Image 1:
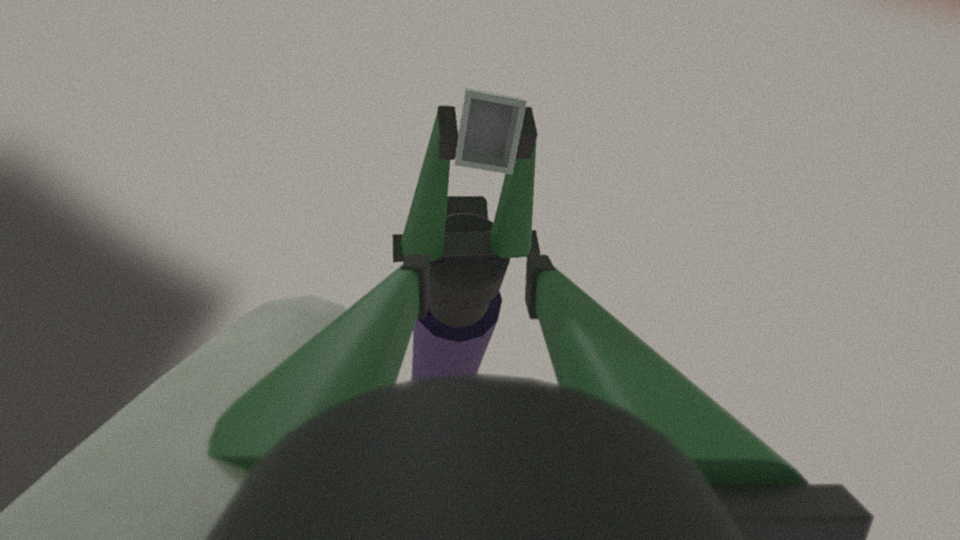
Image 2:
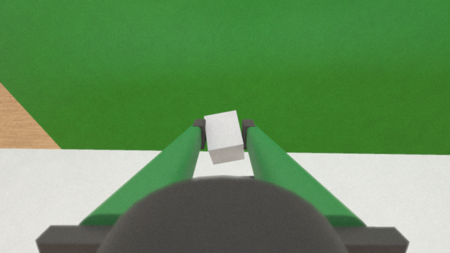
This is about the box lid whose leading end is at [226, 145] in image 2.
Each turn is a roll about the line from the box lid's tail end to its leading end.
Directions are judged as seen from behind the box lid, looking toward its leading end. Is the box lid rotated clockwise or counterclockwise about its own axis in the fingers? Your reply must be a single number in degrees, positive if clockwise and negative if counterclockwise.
-9
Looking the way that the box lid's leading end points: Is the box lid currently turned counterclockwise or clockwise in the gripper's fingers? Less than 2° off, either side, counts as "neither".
counterclockwise
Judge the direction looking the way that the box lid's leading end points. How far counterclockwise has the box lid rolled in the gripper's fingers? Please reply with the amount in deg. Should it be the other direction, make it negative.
+9
